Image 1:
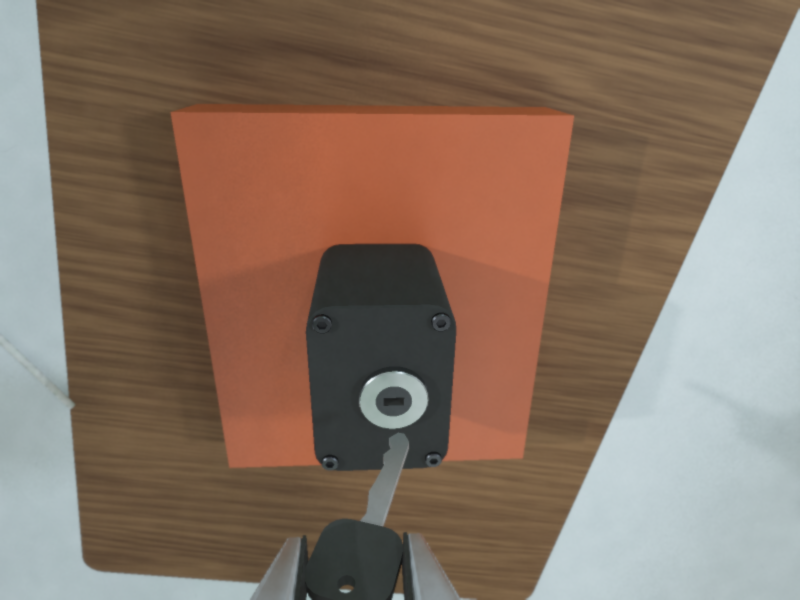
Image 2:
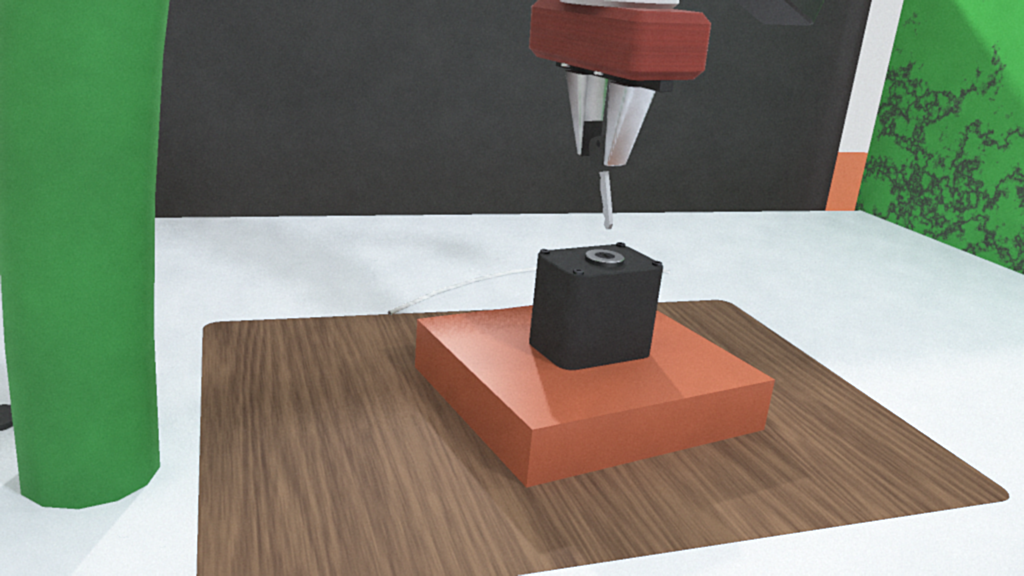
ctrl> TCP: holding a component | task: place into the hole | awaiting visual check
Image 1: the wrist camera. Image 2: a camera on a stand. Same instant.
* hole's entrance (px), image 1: [393, 401]
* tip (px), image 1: [401, 436]
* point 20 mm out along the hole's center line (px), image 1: [397, 442]
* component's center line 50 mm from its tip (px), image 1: [346, 588]
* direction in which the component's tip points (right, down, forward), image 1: [0.25, -0.45, 0.86]
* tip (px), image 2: [608, 229]
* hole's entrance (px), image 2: [604, 255]
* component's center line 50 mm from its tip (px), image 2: [600, 143]
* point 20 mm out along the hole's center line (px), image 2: [609, 223]
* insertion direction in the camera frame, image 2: [-0.09, 0.93, 0.35]
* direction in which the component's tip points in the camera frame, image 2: [0.10, 0.99, 0.11]
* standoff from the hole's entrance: 16.6 mm
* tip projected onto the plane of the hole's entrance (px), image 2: [605, 256]
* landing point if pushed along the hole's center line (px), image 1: [398, 403]

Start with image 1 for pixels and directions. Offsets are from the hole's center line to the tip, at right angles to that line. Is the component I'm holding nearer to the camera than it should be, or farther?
It's farther than it should be.

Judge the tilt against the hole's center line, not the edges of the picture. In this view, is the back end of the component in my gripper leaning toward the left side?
Yes

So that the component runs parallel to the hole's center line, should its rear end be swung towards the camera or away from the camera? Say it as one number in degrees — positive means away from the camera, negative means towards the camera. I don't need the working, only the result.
-1

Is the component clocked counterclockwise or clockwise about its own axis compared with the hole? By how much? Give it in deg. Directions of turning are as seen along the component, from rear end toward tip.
clockwise, 1°

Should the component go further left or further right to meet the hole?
left

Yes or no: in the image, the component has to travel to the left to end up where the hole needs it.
Yes

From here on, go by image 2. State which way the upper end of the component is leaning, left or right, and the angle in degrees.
Left, 13 degrees

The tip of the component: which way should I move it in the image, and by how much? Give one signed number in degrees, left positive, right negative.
13°
